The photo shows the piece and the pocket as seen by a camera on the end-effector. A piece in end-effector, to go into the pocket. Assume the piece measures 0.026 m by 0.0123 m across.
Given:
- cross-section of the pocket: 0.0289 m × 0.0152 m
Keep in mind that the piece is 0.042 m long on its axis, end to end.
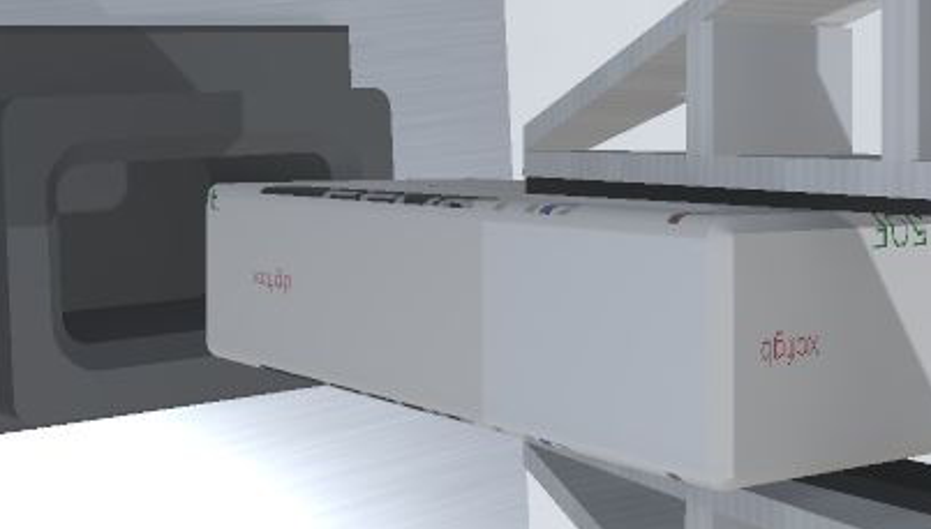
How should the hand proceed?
Turn the piece 2° counterclockwise, as seen from its tail end. Then push it straight in.
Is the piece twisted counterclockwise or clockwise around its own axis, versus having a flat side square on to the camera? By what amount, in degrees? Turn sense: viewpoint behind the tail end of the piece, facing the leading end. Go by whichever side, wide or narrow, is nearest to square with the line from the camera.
9° counterclockwise
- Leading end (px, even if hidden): (346, 261)
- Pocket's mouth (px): (217, 244)
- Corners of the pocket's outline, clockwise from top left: (66, 165), (344, 150), (352, 315), (74, 349)
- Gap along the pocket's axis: 18 mm
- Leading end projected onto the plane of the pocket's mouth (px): (214, 249)
